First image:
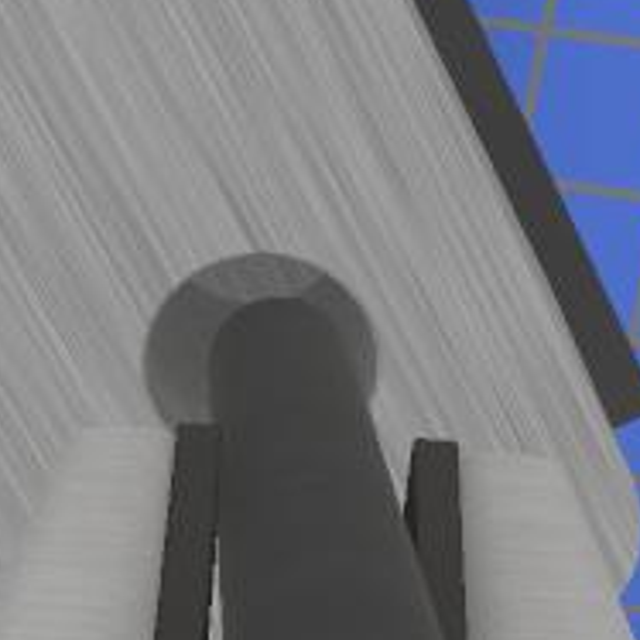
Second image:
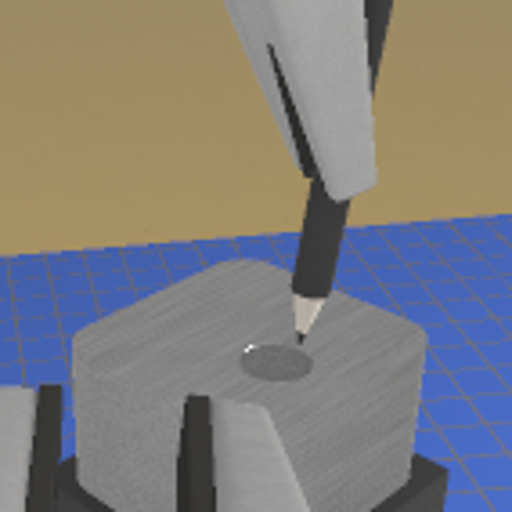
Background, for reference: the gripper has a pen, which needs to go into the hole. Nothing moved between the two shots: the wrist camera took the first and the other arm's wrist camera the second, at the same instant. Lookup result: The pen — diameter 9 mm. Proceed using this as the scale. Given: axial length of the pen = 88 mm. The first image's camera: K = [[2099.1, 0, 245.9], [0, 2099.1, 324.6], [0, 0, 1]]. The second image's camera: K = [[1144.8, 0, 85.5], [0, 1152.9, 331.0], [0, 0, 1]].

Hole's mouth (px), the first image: [260, 367]
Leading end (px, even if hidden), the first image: [269, 316]
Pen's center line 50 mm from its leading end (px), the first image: [316, 568]
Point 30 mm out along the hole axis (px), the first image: [267, 556]
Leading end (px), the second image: [299, 343]
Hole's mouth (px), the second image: [275, 361]
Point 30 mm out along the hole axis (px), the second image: [282, 243]
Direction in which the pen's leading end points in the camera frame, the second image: [-0.09, 0.87, 0.49]
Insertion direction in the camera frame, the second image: [0.03, 0.87, 0.50]
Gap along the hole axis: 4.1 mm
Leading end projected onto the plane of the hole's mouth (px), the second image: [298, 358]
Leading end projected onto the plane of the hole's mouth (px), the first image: [268, 296]
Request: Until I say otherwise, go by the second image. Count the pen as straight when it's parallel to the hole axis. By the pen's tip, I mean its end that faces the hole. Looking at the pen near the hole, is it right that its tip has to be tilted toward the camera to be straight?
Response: No
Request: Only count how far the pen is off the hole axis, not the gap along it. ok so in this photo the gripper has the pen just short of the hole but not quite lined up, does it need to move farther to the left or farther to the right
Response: farther to the left
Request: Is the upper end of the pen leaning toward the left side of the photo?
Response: No
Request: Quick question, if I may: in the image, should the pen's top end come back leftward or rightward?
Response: It should come back 7° leftward.
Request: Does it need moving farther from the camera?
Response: No.
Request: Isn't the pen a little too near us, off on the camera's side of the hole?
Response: No
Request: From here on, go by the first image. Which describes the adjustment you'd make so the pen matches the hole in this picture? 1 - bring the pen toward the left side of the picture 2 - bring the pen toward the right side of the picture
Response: 1
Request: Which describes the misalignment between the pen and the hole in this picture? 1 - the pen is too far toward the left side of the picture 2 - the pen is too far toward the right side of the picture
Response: 2
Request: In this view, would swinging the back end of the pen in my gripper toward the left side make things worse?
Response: No
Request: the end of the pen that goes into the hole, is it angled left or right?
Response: left
